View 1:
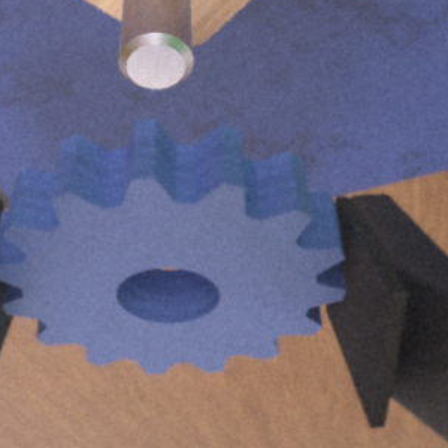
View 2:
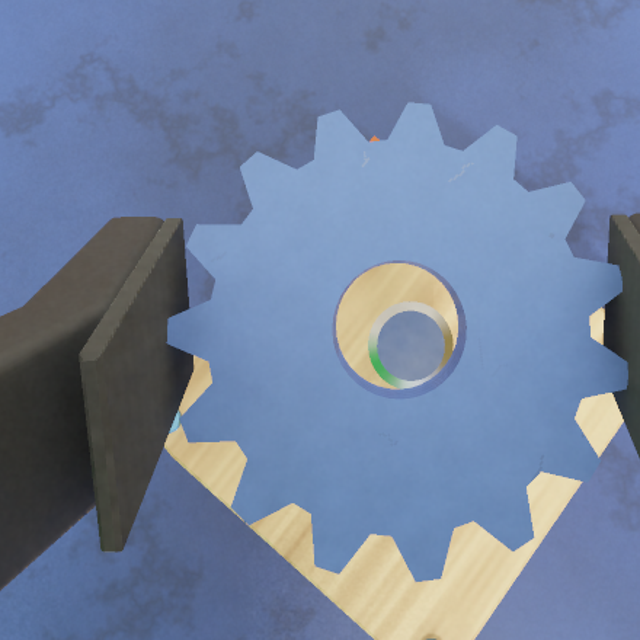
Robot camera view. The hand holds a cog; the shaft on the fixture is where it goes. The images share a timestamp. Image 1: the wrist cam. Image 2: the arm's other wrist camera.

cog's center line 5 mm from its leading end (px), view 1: (168, 269)
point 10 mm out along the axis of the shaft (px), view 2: (412, 346)
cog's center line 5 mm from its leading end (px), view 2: (398, 326)
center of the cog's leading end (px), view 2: (397, 325)

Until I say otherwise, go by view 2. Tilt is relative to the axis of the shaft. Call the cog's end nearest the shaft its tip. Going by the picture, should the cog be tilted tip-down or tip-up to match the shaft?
tip-down
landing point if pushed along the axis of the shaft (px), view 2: (396, 326)
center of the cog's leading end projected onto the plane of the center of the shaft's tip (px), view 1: (168, 78)
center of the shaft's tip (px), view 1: (156, 67)
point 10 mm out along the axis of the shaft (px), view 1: (155, 106)
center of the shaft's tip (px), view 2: (410, 345)

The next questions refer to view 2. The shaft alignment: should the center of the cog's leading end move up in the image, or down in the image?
down
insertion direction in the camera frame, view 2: [0.01, 0.26, 0.97]
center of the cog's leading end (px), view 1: (169, 241)

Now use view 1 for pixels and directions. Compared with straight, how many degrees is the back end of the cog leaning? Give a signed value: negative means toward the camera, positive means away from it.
-2°

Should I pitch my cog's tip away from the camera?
No.
